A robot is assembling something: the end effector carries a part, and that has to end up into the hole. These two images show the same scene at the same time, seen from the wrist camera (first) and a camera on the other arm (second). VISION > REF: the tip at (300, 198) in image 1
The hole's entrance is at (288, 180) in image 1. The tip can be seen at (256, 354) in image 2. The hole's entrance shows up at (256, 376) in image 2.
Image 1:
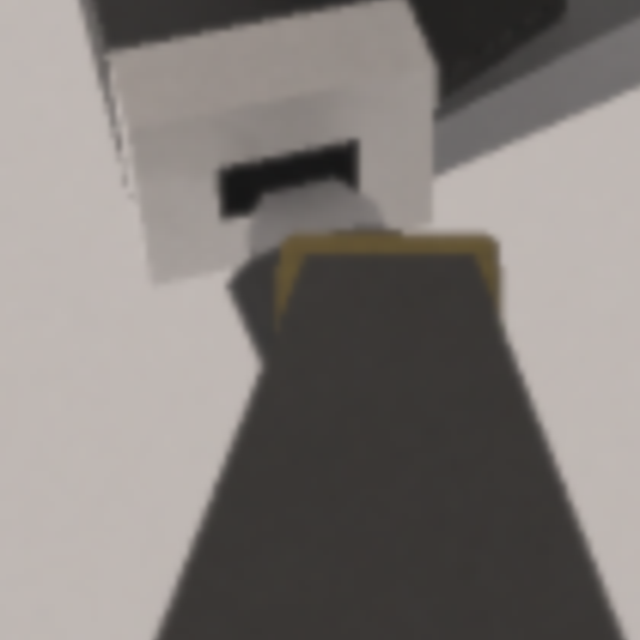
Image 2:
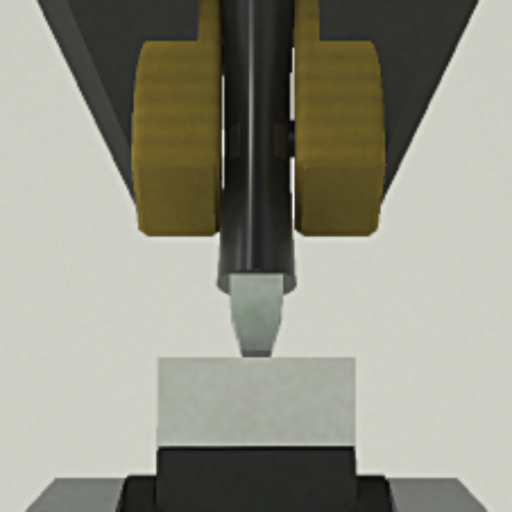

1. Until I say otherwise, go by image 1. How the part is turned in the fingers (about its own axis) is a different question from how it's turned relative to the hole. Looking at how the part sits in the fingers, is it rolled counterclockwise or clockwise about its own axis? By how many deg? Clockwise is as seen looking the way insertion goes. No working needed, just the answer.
0.0°

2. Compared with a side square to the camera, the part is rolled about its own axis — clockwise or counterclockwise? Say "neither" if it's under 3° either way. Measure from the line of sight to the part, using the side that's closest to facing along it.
clockwise

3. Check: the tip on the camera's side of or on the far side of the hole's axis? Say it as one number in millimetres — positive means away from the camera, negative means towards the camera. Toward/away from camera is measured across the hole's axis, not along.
0
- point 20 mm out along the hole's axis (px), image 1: (381, 452)
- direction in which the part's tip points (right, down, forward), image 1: [-0.27, -0.69, 0.66]
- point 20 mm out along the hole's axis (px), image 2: (256, 122)
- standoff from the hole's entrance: 2 mm
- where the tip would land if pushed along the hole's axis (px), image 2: (256, 375)
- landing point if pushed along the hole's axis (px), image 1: (293, 179)
